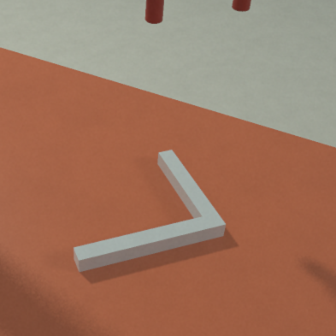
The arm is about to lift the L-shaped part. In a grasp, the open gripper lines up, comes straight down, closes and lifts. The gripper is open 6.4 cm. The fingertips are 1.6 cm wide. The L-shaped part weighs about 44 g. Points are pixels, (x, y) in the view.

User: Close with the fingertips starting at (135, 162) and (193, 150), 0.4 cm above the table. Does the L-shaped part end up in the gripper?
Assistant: No
